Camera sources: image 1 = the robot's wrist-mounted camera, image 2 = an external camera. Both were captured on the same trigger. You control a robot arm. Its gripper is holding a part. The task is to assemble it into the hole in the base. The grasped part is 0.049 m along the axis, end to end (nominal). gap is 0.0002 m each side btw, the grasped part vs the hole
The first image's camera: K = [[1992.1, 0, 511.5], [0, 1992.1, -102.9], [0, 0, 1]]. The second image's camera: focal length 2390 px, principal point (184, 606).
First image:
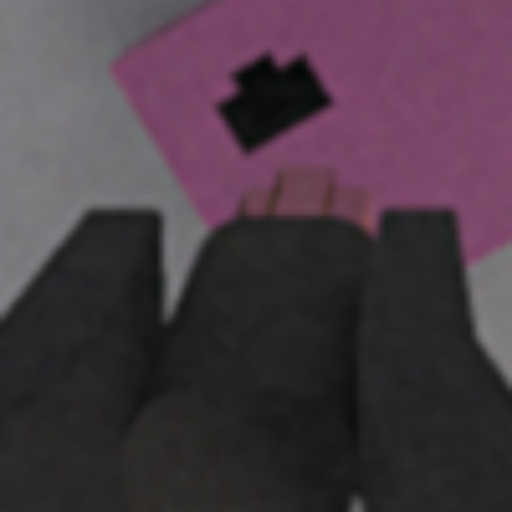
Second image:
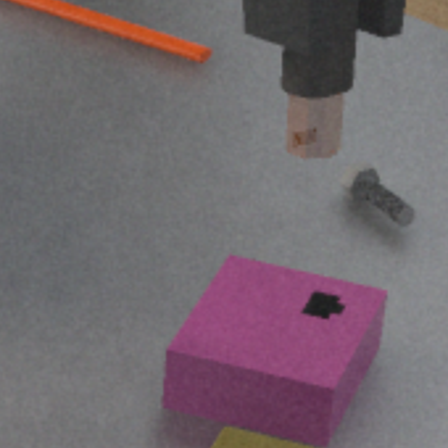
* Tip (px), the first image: (309, 220)
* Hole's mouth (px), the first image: (274, 104)
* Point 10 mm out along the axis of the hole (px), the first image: (269, 121)
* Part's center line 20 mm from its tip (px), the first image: (285, 306)
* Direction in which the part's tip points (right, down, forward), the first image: [0.00, -0.21, 0.98]
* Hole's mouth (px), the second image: (321, 304)
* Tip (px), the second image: (313, 150)
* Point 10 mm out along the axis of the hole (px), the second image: (325, 269)
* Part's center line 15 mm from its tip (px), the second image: (316, 88)
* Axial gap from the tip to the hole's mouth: 41.7 mm
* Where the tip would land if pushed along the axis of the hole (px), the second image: (295, 305)
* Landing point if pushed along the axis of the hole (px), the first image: (323, 132)
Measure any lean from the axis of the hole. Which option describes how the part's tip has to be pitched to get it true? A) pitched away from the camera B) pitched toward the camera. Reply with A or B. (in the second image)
A
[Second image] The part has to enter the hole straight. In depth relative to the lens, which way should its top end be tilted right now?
Toward the lens
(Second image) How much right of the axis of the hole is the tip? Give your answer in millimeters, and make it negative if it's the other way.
-6.2
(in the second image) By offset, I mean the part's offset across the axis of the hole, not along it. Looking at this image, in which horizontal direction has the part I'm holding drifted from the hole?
To the left.
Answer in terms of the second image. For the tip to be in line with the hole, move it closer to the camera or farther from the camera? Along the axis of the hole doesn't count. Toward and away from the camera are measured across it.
Farther
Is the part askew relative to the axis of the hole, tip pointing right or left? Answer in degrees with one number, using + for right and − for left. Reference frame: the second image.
3
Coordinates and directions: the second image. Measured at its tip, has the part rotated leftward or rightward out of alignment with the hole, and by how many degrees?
Rightward, 3°
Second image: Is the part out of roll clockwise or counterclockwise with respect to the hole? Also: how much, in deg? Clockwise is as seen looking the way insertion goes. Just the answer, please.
30 degrees clockwise
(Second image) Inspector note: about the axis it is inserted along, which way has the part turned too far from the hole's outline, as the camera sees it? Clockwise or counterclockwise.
clockwise
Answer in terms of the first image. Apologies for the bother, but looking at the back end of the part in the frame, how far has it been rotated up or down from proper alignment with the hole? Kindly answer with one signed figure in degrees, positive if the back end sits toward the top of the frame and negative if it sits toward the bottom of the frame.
-7°
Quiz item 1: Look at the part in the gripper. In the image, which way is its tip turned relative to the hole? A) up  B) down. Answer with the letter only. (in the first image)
A
